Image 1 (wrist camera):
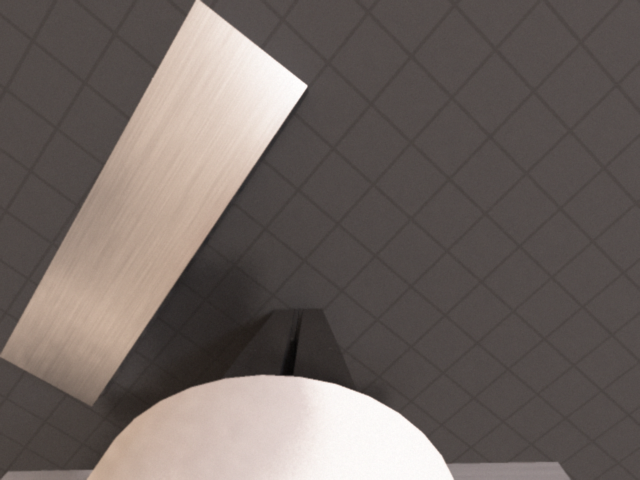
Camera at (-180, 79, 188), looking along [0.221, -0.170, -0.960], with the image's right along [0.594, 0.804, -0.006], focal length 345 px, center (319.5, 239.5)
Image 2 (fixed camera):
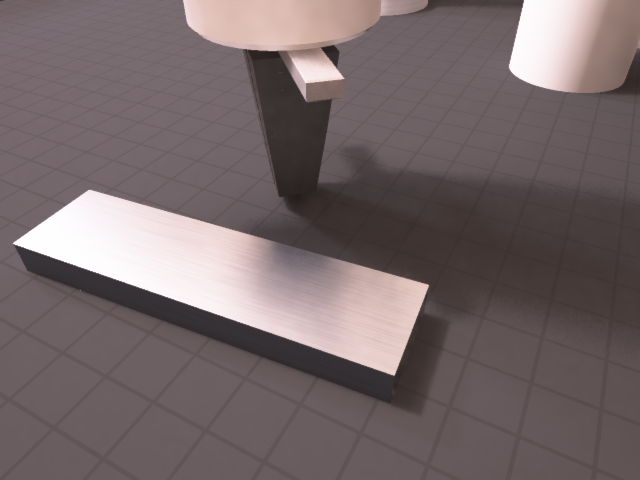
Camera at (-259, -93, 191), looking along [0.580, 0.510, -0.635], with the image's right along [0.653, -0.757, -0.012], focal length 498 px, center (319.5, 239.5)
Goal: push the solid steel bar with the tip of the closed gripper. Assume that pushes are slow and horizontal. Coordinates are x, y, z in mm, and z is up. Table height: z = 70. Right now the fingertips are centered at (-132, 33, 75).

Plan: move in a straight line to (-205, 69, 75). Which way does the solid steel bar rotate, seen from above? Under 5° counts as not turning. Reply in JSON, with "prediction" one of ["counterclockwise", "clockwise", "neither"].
{"prediction": "counterclockwise"}

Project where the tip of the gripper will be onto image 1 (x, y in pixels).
(250, 91)

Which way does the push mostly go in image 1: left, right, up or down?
up

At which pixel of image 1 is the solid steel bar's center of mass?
(145, 231)

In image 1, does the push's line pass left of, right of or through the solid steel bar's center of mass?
Right of it

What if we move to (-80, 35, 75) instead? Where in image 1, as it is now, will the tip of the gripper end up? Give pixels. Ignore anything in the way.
(382, 416)

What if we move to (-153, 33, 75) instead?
(264, 283)
